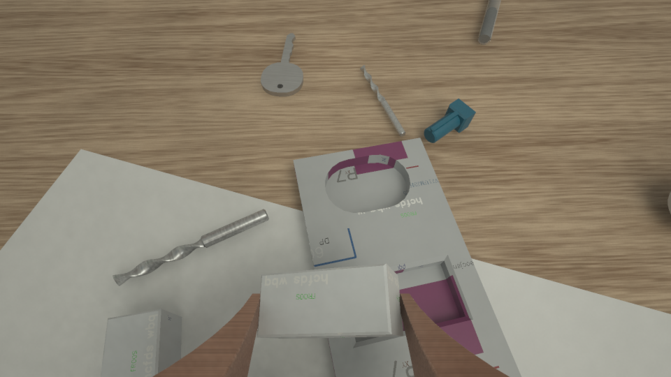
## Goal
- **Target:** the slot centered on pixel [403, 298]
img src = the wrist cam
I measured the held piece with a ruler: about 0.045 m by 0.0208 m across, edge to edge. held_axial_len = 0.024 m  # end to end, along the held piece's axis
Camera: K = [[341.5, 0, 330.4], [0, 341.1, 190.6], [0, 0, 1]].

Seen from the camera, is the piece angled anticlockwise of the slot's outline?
No

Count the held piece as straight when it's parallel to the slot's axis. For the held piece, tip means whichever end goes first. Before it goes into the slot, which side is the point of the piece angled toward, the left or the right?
It's angled toward the right.

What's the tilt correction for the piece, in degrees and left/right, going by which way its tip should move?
20° left

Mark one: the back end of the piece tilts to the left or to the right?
left

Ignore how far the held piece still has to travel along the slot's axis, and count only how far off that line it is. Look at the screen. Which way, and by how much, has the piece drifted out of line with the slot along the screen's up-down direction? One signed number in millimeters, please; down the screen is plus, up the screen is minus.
+8 mm

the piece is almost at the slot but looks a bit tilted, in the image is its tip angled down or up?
its tip is angled up.

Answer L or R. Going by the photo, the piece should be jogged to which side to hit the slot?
R

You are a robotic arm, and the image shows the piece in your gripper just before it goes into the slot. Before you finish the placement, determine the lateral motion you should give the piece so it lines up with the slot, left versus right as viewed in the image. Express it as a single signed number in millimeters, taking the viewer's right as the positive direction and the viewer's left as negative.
+29 mm

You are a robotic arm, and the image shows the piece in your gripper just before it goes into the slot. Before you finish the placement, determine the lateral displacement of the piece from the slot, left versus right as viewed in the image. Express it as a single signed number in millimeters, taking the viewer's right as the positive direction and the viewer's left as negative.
-29 mm
